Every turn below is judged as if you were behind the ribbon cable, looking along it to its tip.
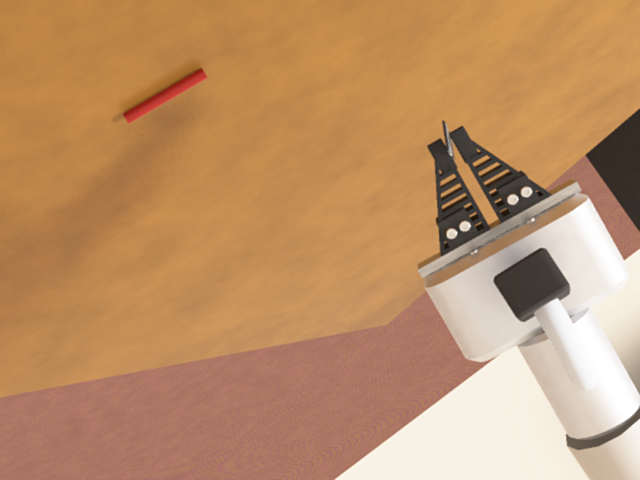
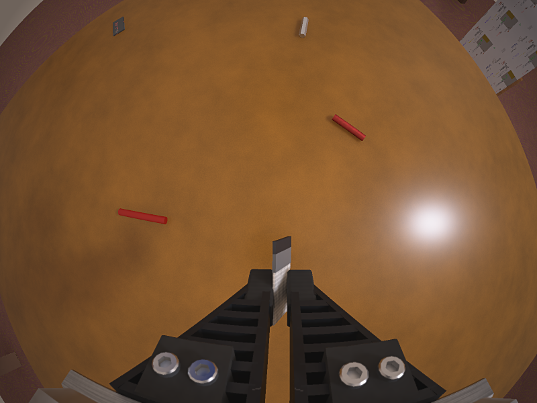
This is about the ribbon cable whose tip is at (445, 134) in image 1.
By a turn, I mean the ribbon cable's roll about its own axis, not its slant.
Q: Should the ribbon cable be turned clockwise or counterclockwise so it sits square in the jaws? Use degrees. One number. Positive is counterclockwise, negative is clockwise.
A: -20
